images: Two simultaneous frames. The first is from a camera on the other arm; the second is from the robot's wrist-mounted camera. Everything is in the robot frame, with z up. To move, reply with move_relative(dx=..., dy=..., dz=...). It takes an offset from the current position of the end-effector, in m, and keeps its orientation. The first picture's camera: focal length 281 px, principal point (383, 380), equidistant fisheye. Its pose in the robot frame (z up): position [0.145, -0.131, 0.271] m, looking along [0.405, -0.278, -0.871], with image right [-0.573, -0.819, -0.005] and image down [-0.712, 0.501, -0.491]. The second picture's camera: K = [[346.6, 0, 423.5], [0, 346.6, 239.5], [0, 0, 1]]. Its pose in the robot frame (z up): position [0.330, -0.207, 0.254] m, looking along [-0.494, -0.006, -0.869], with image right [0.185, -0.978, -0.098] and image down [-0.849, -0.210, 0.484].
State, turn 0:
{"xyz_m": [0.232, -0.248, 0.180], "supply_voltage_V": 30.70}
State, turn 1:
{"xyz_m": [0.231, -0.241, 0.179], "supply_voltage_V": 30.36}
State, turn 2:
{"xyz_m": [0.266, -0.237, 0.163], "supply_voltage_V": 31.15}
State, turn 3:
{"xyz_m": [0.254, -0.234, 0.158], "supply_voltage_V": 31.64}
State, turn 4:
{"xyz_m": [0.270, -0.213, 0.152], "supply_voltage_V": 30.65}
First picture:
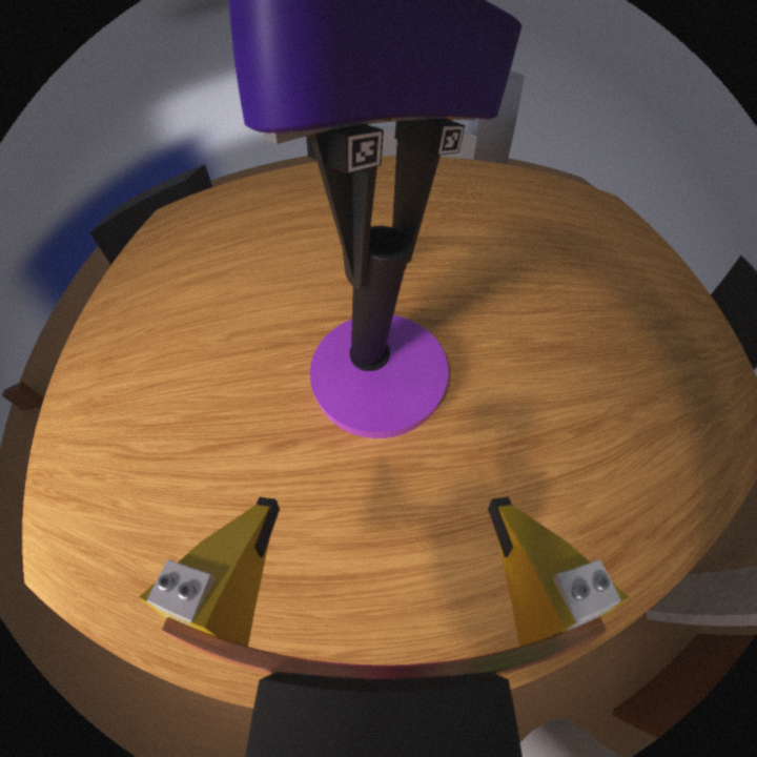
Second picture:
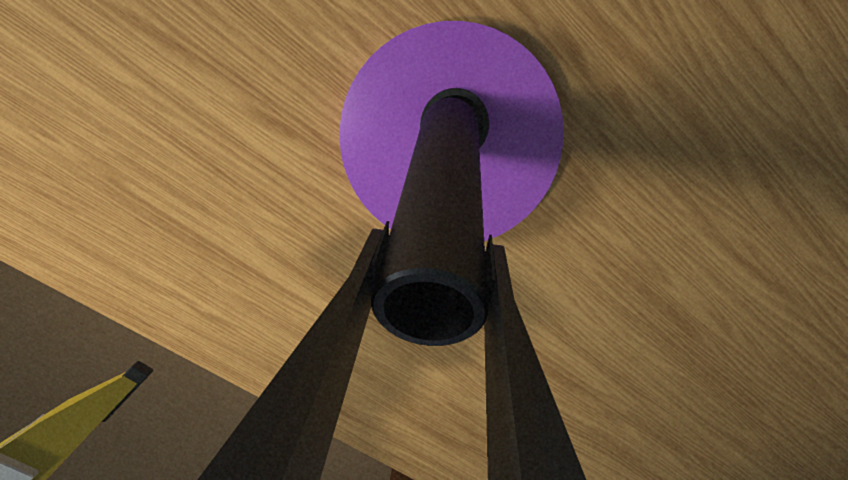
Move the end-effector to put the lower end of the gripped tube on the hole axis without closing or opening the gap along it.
move_relative(dx=0.000, dy=-0.003, dz=0.000)

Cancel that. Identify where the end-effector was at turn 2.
[0.266, -0.237, 0.163]

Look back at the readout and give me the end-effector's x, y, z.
[0.270, -0.213, 0.152]
